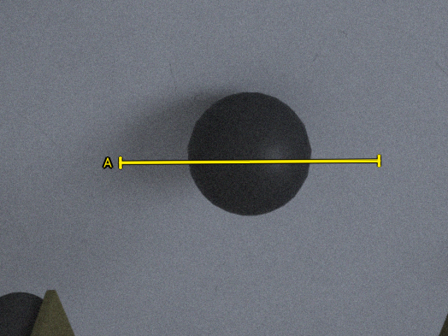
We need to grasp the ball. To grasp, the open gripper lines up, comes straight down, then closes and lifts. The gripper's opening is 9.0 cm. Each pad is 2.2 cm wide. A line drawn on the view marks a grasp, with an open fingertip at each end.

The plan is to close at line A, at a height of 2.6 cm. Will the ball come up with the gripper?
Yes
